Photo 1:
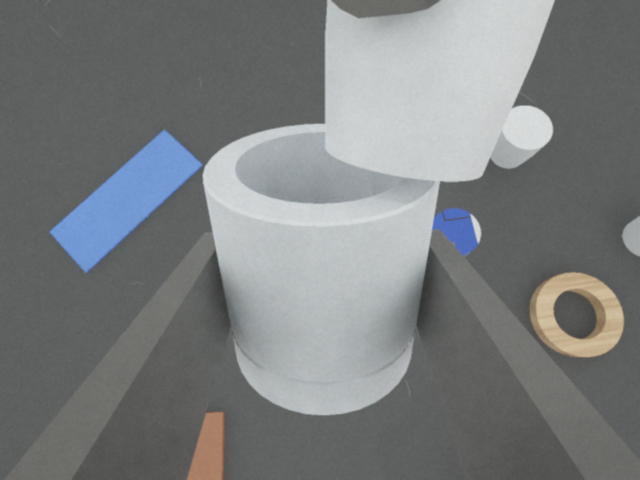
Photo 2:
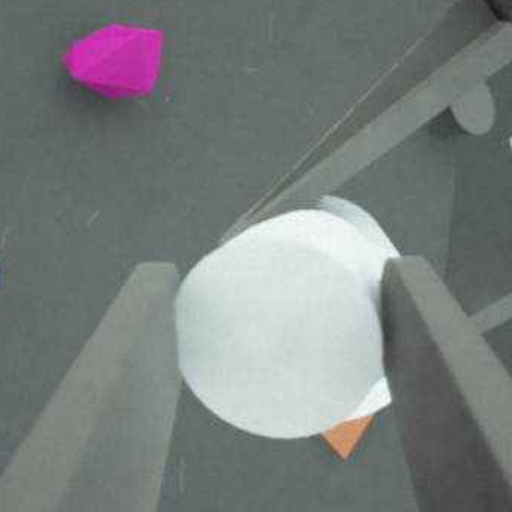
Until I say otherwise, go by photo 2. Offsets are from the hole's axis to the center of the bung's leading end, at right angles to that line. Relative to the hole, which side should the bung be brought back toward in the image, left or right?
Right
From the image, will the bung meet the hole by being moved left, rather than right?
No
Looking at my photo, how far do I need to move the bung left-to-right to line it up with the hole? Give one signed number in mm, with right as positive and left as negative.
+1.2 mm
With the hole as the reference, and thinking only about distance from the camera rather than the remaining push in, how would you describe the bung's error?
Closer to the camera than the target
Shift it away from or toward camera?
Away
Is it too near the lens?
Yes
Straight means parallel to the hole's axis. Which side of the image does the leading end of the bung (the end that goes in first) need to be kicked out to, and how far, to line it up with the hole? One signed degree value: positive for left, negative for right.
12°
